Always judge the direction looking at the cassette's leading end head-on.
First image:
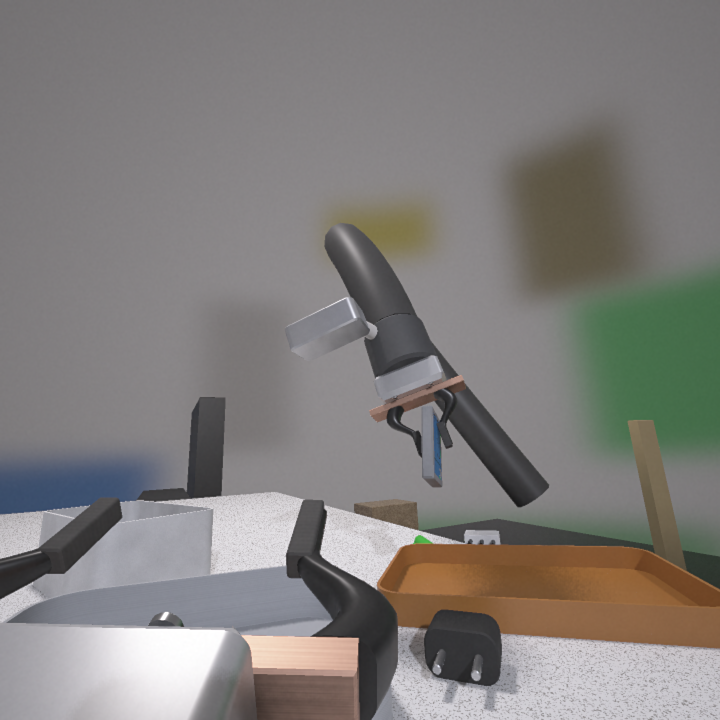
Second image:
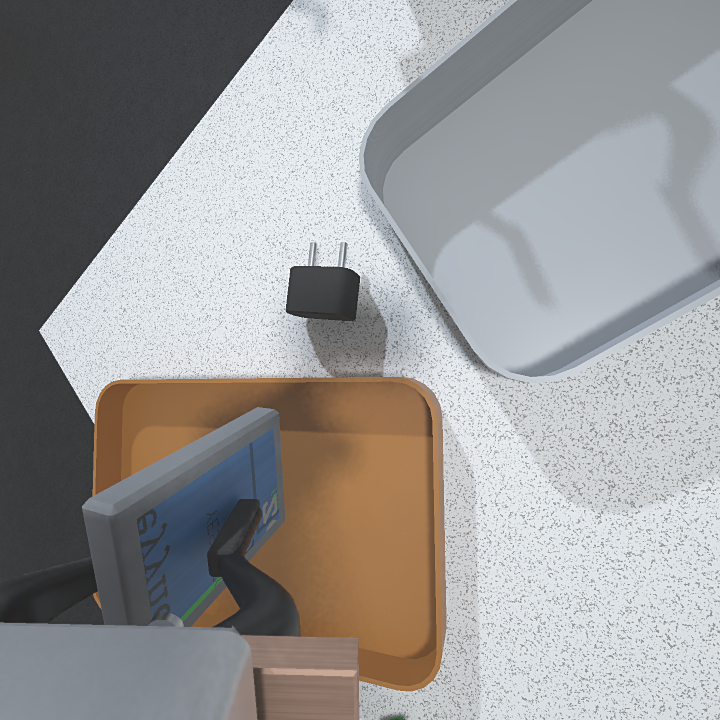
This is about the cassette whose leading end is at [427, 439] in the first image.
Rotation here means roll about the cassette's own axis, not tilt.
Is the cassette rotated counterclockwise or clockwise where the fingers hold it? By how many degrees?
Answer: 18.5° clockwise
